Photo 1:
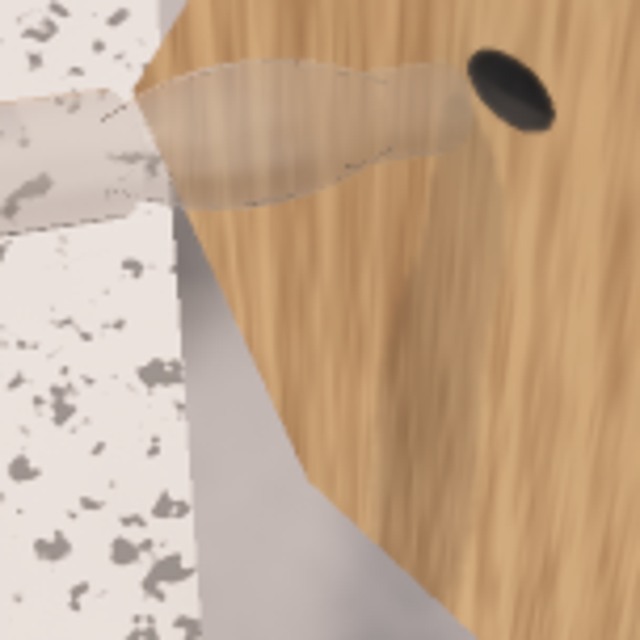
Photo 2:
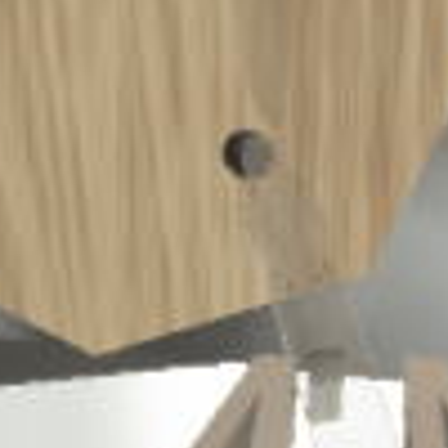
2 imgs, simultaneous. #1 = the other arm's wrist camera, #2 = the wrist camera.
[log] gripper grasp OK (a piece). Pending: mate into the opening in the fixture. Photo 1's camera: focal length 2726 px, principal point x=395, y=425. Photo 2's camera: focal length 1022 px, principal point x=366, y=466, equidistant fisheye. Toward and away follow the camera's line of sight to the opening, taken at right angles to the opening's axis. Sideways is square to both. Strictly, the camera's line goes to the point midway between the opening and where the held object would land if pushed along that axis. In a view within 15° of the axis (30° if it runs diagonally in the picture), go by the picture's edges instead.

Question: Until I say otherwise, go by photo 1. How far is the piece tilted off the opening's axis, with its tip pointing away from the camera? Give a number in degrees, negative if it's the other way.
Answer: 8
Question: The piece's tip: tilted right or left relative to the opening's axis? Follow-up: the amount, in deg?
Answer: 31° right
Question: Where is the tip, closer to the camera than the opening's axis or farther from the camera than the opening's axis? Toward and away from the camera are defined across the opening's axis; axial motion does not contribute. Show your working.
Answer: Photo 1: tip at x=449, y=105, opening at x=511, y=91
Photo 2: tip at x=263, y=152, opening at x=247, y=154
Let g be the gap along the axis, d the offset away from photo 1's camera, and s the offset to the right in photo 1
s ≈ -2.4 mm
In photo 1 it looks 3.5 mm out along the axis: 0.84 g + 0.54 d = 3.5
In photo 2 it looks -1.8 mm out along the axis: 0.4 g - 0.83 d + 0.38 s = -1.8
Solving: g = 2.7 mm, d = 2.3 mm
Answer: Farther
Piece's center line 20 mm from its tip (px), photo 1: x=186, y=143
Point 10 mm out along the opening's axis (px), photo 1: x=422, y=187
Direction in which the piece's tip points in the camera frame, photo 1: [0.84, -0.18, 0.51]
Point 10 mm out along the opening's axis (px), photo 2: x=223, y=175
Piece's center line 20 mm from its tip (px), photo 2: x=293, y=247
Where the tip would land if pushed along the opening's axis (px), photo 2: x=269, y=147
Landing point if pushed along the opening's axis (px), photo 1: x=472, y=80
